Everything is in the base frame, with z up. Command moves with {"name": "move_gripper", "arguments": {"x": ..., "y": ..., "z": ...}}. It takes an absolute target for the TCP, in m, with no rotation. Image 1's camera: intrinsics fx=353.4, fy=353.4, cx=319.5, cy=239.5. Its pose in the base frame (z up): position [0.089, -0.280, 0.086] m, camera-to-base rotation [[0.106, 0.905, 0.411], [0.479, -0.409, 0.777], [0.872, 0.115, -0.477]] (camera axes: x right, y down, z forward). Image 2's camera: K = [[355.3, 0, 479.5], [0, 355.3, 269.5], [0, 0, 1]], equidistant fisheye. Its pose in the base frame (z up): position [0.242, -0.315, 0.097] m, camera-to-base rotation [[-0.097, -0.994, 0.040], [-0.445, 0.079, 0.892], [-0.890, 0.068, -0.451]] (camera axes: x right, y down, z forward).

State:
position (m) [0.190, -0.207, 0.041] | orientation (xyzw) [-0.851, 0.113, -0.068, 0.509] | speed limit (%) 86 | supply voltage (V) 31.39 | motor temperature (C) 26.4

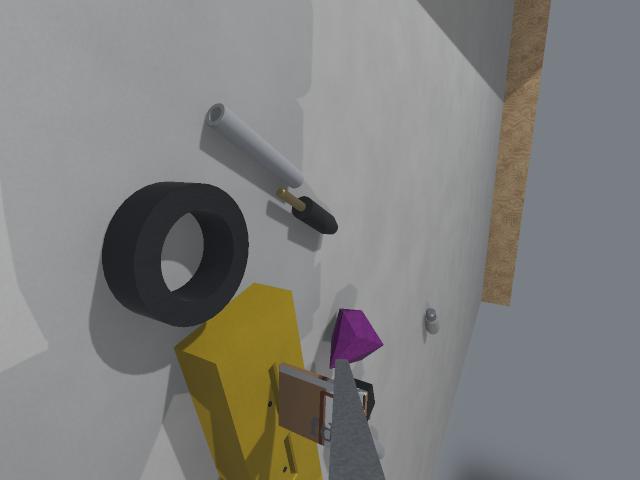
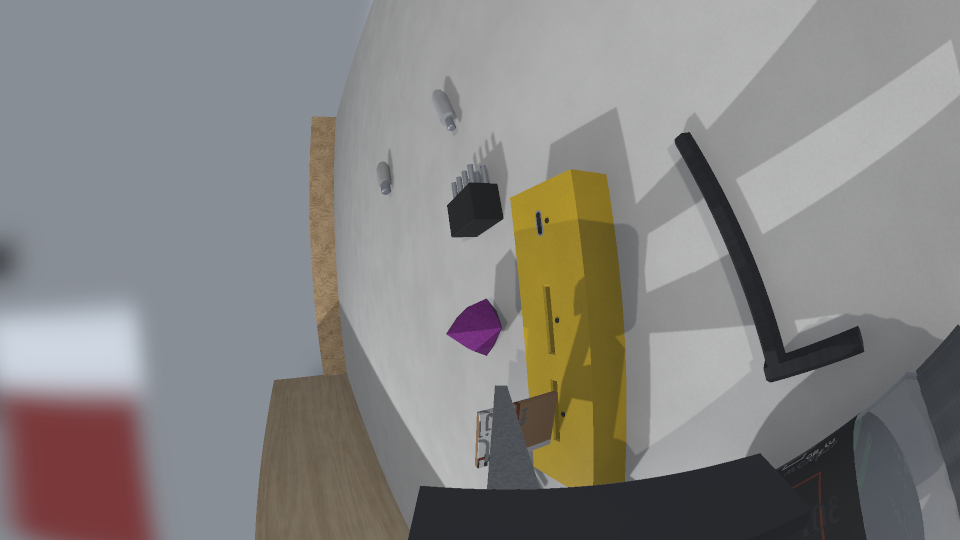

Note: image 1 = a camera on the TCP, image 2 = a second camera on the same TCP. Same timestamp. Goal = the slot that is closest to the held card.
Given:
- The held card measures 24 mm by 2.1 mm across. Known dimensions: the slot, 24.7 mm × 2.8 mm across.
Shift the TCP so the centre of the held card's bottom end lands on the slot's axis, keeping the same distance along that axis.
{"name": "move_gripper", "arguments": {"x": 0.192, "y": -0.206, "z": 0.041}}
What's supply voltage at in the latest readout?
31.39 V
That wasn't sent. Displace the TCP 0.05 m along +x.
{"name": "move_gripper", "arguments": {"x": 0.240, "y": -0.207, "z": 0.041}}
